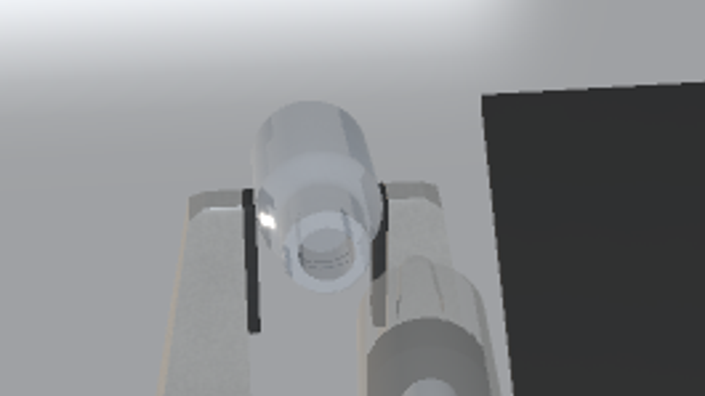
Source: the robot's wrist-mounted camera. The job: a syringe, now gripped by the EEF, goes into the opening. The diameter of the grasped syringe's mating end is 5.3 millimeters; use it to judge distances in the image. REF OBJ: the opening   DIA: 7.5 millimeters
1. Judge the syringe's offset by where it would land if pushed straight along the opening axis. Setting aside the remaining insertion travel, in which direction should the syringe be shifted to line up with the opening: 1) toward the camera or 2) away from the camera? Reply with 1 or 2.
2
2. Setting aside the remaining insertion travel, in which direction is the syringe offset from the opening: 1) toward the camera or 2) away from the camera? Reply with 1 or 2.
1
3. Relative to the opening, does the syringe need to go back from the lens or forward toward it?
Back from the lens, 6.1 mm.
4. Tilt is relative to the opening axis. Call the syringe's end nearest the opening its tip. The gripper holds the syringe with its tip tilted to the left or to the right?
The tip is tilted to the right.
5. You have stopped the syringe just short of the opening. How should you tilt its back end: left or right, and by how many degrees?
Right, 5°
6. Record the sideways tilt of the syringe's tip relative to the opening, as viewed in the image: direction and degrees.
Right, 5°
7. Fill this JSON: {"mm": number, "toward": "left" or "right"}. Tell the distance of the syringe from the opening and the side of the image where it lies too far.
{"mm": 10.1, "toward": "right"}
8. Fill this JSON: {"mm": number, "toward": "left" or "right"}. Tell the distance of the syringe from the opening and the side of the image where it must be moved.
{"mm": 10.1, "toward": "left"}
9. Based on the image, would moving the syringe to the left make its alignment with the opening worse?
No
